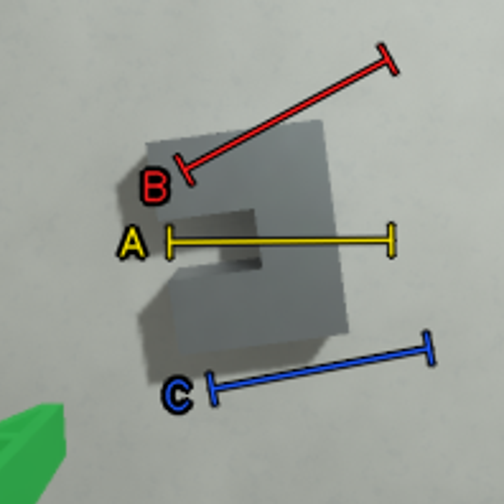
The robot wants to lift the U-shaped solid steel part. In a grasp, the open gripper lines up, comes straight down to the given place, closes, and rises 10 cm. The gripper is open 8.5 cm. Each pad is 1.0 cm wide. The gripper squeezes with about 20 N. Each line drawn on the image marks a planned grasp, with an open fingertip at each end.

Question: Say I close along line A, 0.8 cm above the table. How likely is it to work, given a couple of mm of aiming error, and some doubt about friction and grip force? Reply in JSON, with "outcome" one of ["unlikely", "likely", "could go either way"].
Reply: {"outcome": "likely"}
